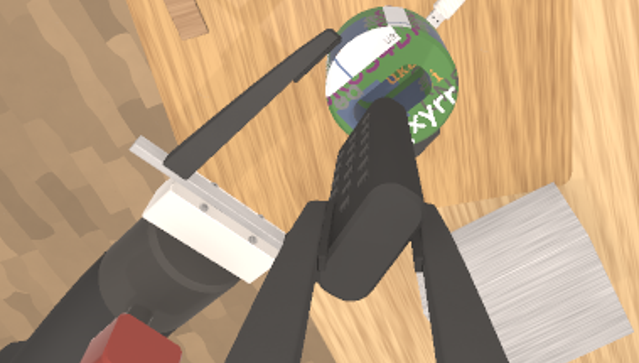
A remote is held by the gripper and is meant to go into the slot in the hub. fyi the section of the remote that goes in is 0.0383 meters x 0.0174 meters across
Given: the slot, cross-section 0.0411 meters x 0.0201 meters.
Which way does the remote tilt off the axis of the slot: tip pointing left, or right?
right

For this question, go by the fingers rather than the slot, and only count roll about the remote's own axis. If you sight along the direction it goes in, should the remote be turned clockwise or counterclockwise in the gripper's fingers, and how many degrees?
Counterclockwise, 32 degrees

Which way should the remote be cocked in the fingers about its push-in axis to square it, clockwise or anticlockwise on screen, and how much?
anticlockwise, 32°

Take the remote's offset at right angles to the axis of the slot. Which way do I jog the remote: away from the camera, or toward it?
toward

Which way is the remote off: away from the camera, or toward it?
away

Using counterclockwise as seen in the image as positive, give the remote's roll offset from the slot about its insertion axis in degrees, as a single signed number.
16

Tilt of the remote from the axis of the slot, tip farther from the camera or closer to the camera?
farther

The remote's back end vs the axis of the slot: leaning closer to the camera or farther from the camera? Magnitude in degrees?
closer, 11°
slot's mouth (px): [392, 98]
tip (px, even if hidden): [372, 136]
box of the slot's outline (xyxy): [353, 64, 431, 131]
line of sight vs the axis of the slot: 25°
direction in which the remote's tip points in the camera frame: [-0.06, -0.28, 0.96]
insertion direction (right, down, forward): [-0.12, -0.44, 0.89]
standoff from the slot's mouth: 25 mm
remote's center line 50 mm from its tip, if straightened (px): [380, 204]
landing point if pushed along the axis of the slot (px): [369, 111]
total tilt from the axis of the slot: 11°
